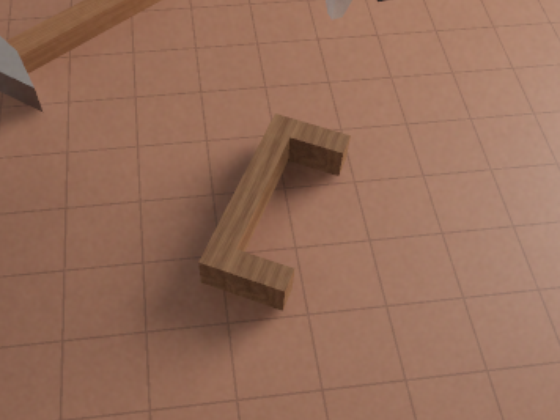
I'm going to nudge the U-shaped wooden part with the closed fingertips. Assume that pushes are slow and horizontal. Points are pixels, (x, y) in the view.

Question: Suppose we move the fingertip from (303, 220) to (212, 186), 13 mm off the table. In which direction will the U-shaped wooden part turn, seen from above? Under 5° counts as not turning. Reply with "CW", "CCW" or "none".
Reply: CW
